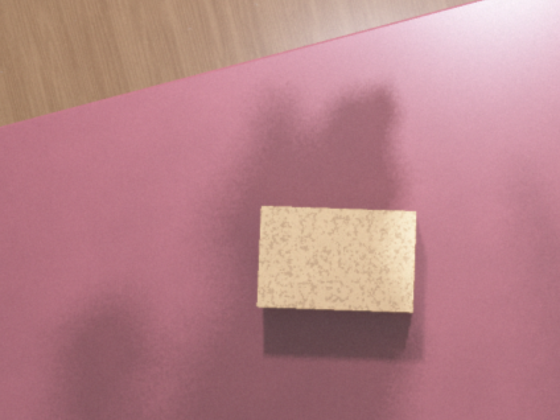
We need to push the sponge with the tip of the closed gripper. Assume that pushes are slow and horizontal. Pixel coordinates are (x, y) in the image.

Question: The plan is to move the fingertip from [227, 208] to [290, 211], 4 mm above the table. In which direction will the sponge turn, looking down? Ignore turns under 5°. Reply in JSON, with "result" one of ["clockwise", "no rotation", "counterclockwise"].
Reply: {"result": "clockwise"}

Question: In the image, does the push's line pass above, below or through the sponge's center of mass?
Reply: Above it

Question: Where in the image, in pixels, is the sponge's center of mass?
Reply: [338, 260]

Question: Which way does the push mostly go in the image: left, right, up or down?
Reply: right
